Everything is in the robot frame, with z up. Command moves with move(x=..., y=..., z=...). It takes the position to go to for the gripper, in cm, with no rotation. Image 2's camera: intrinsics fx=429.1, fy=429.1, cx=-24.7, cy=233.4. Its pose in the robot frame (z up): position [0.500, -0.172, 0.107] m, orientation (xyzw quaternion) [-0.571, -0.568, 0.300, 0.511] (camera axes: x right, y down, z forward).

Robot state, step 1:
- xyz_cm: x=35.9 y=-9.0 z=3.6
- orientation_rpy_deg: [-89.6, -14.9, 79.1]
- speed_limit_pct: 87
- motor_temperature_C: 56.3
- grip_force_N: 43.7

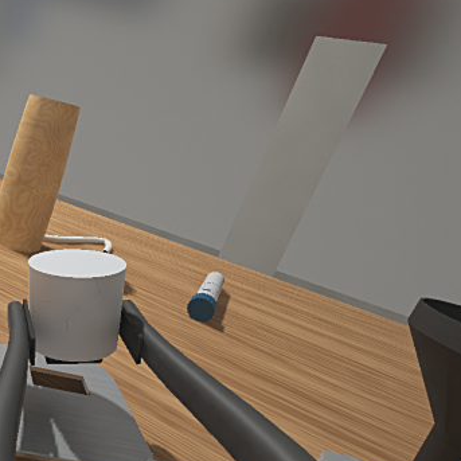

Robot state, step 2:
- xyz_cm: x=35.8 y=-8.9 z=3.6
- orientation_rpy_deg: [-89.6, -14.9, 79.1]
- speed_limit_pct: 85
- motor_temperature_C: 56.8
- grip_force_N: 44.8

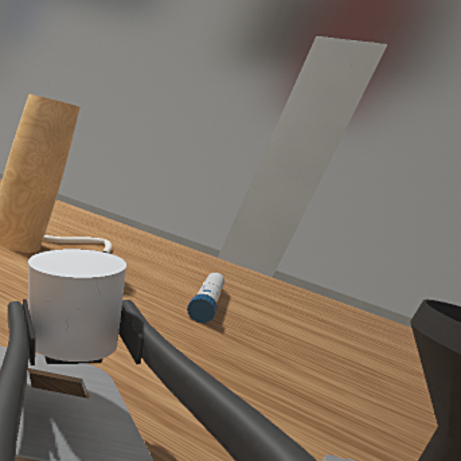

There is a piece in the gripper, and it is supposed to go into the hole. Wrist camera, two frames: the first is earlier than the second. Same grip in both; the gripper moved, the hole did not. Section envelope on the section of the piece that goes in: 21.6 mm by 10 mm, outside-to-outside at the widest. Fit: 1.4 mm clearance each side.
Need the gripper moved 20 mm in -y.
move(x=35.8, y=-10.9, z=3.6)
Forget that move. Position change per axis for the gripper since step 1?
x=-0.1 y=0.1 z=0.0
